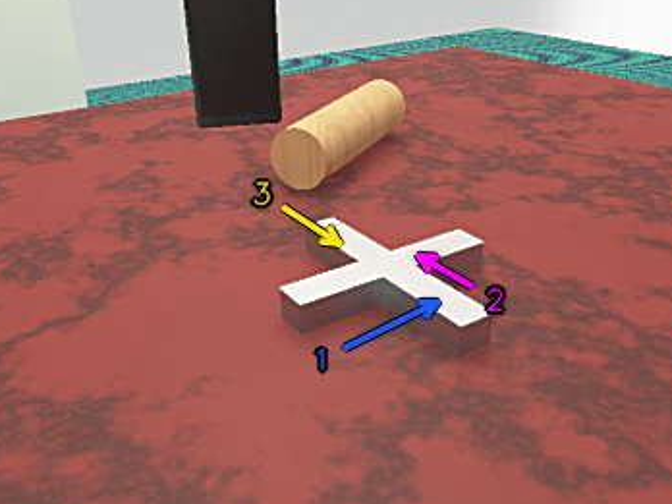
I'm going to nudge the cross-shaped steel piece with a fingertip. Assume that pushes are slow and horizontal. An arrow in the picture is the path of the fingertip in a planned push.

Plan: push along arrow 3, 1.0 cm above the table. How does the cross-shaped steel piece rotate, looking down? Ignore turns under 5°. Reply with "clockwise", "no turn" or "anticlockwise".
no turn
